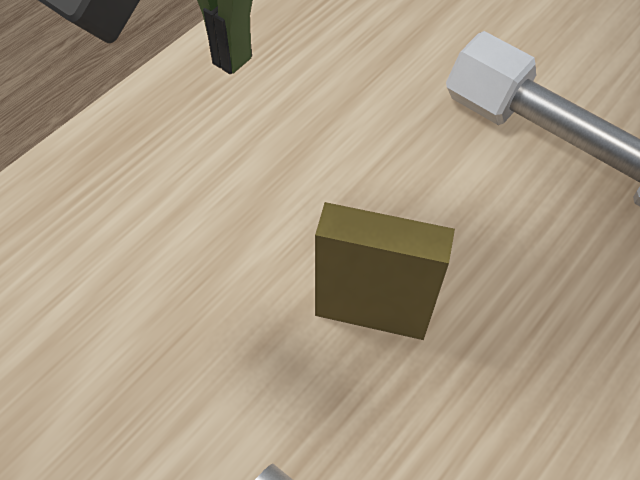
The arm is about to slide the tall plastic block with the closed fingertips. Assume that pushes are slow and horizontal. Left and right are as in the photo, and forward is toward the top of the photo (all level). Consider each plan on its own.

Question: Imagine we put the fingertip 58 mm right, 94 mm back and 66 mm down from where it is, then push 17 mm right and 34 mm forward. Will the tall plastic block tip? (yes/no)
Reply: yes

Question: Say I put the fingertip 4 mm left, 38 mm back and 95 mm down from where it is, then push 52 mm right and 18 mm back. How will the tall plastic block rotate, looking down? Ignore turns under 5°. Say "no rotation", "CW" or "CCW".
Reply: no rotation
